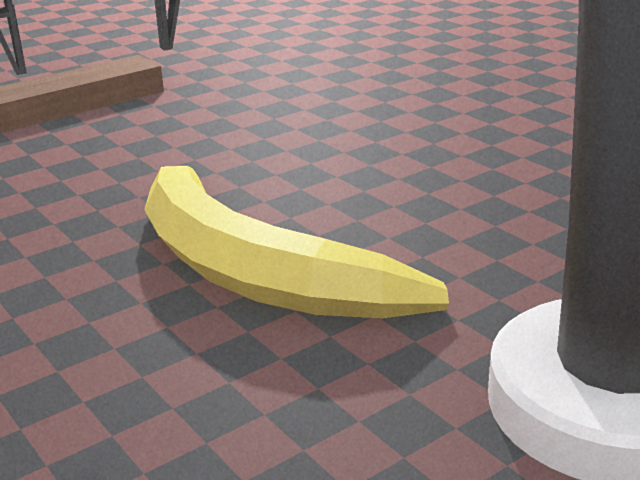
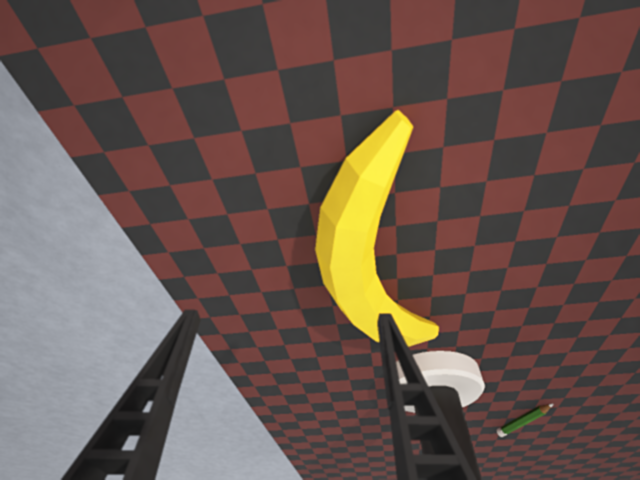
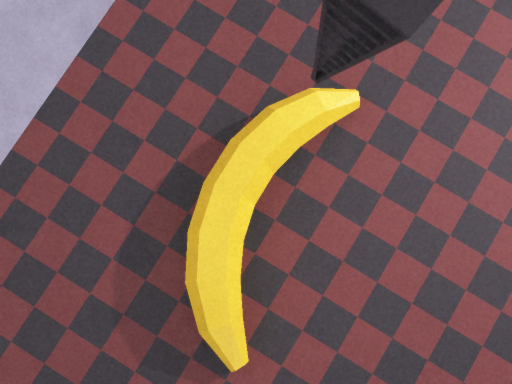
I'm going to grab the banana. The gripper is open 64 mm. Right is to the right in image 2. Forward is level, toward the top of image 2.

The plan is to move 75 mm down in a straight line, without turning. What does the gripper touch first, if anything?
The banana
